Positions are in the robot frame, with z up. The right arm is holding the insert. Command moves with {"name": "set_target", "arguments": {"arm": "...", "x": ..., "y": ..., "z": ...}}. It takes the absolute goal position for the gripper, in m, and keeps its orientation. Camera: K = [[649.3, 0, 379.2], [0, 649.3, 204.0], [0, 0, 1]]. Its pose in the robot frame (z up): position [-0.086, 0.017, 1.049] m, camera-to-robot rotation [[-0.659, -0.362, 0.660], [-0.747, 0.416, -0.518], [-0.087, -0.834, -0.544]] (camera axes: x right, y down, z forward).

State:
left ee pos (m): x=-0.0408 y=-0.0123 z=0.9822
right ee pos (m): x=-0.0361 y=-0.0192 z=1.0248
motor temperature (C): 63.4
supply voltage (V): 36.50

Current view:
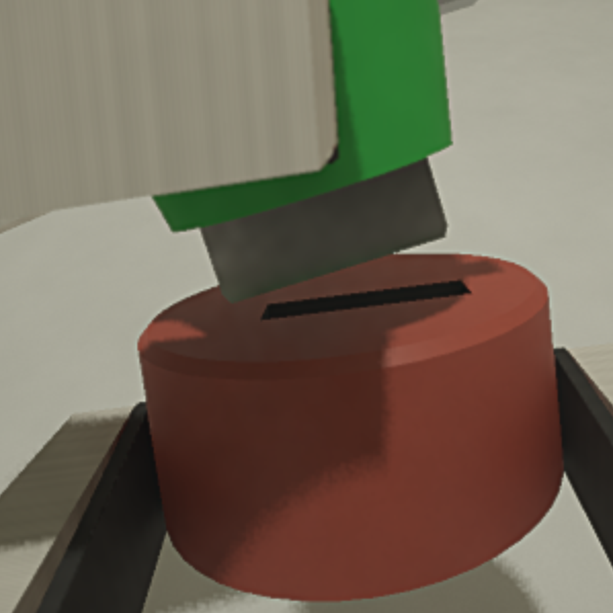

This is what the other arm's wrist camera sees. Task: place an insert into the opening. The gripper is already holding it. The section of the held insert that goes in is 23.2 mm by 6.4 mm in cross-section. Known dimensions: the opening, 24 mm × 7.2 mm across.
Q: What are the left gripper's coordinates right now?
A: x=-0.0408 y=-0.0123 z=0.9822
